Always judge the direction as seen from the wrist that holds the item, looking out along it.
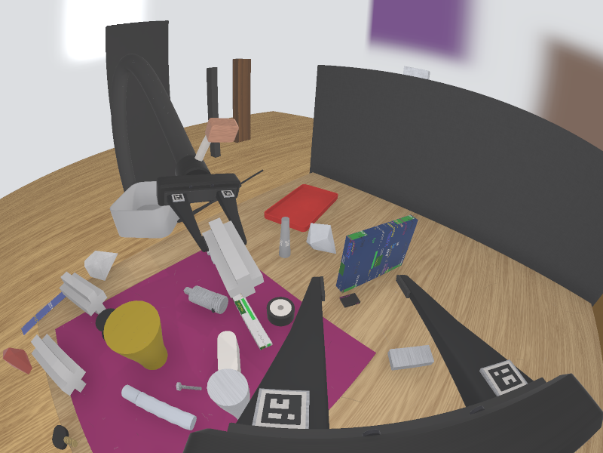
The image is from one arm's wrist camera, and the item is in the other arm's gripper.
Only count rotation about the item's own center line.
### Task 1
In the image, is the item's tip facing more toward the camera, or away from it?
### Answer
toward
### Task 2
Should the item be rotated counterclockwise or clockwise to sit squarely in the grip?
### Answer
counterclockwise
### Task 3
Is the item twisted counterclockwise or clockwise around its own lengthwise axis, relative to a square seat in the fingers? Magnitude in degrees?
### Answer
clockwise, 21 degrees
